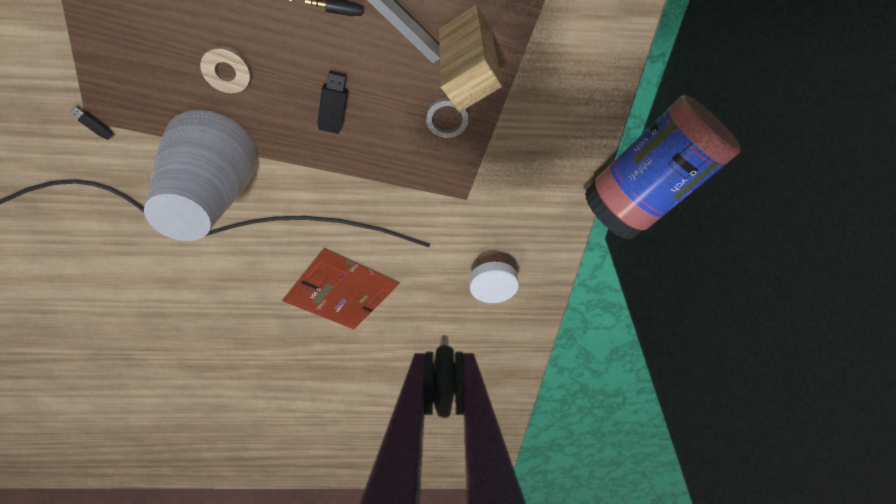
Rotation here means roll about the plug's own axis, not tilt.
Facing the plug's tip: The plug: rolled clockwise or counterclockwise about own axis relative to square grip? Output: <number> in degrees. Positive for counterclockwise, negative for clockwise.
9

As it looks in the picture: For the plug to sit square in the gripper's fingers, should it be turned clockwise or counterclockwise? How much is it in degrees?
counterclockwise, 9 deg

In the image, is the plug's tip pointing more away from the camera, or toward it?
away
